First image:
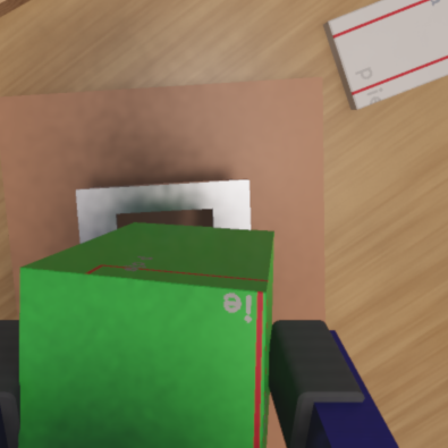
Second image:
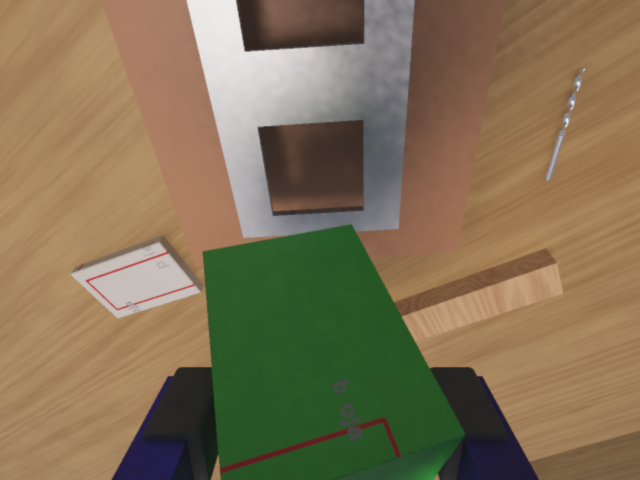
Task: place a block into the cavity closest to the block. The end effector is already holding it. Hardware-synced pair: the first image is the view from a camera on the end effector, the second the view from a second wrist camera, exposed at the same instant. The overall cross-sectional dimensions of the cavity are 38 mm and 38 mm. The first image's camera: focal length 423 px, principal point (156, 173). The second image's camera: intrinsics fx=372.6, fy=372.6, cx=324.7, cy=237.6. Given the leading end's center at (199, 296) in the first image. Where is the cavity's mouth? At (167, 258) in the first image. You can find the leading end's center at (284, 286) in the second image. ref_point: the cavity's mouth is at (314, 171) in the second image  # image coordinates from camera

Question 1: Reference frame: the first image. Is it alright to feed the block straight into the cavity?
No. Swing the block's rear end 15 degrees right and 8 degrees away from the camera, pivoting on its leading end. Roll it 4 degrees counterclockwise, as seen from its rear end. Shift the block 9 mm left and 7 mm away from the camera. Then guide it straight in.
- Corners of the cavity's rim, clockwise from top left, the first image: (115, 213), (213, 208), (217, 301), (122, 306)
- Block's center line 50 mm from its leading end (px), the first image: (137, 395)
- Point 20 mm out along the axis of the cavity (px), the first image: (167, 276)
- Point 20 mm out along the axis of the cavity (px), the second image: (314, 198)
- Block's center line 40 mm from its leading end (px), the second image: (325, 431)
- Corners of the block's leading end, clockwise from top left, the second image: (202, 250), (351, 223), (344, 311), (227, 339)
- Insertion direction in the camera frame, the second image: [-0.02, -0.60, 0.80]
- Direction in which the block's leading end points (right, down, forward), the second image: [-0.29, -0.65, 0.71]
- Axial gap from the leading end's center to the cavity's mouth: 54 mm
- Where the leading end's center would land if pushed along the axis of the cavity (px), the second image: (294, 190)
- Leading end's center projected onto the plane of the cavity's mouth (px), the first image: (187, 238)
